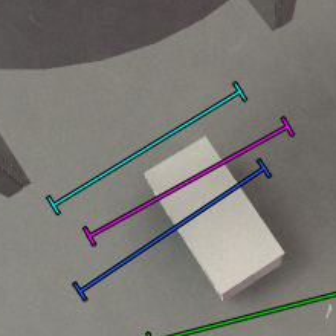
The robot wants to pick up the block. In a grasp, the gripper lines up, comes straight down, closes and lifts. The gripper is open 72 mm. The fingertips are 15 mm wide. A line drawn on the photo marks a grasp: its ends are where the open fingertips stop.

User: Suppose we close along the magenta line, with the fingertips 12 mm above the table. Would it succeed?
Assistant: Yes
